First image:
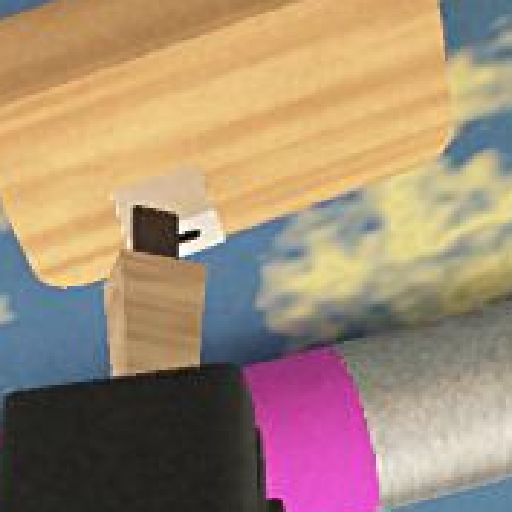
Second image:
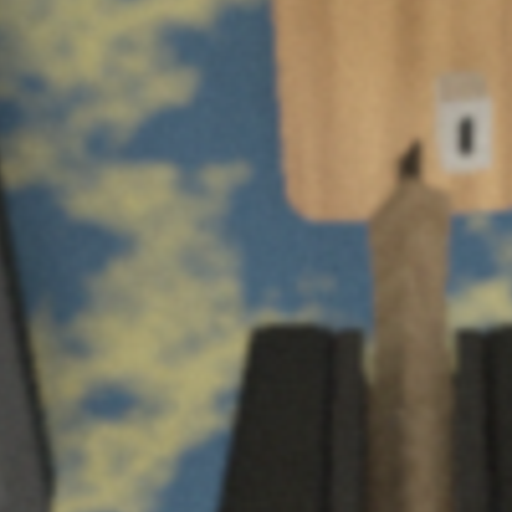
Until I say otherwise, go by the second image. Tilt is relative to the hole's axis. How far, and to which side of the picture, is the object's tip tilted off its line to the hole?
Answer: 8.1° to the right
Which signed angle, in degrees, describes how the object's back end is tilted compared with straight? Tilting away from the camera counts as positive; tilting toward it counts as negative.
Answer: +13.1°
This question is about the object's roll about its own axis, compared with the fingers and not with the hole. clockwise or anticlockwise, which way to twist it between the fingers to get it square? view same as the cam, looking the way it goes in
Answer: anticlockwise
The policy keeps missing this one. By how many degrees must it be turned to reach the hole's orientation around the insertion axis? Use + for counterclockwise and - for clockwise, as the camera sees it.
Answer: 30.0°
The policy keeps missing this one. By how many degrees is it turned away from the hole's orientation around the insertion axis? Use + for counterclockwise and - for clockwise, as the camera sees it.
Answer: -30.0°
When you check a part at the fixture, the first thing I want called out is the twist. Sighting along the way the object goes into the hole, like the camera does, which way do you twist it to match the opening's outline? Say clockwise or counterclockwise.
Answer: counterclockwise
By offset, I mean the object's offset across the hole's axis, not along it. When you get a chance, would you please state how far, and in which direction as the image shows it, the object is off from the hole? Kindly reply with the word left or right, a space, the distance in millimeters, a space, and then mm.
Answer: left 6 mm
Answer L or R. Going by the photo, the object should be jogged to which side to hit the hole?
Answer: R
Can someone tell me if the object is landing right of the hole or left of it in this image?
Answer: It's landing left of it.
